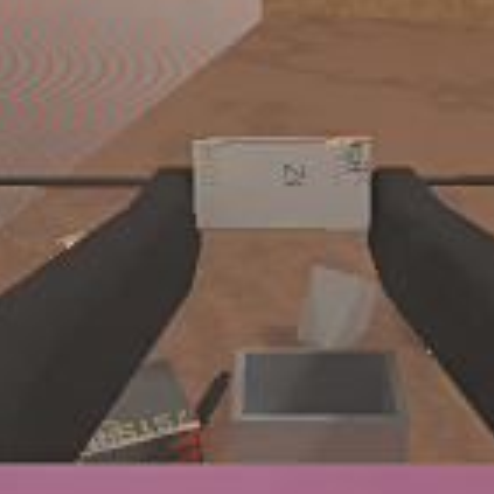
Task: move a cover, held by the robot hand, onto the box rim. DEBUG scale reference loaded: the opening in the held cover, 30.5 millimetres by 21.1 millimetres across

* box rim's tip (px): (317, 382)
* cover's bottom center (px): (286, 222)
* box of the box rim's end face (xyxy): [231, 348, 409, 420]
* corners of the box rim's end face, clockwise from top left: (235, 348), (394, 348), (409, 420), (231, 420)
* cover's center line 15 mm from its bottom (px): (286, 148)
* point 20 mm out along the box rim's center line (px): (319, 286)
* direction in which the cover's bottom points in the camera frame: [0.01, 1.00, 0.07]
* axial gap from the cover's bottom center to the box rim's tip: 16 mm
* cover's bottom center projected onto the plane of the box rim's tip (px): (286, 291)

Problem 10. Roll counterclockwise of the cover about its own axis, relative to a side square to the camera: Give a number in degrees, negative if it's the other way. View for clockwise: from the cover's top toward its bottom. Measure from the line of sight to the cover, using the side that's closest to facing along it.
-5

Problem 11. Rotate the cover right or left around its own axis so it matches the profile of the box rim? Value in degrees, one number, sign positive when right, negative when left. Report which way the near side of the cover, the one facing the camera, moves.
6

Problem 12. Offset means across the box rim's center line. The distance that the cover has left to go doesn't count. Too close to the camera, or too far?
Too far.

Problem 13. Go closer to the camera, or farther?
Closer.

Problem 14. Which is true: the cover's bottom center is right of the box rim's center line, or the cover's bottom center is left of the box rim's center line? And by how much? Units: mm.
left, 6 mm

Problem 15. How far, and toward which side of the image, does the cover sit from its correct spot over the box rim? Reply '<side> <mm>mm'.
left 6mm

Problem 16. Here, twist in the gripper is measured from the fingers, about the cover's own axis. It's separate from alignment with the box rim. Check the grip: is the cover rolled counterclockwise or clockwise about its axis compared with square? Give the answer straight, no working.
clockwise

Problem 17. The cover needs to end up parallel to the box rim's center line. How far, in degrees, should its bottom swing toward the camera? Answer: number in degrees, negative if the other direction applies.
-21

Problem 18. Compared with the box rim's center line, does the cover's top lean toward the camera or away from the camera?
away
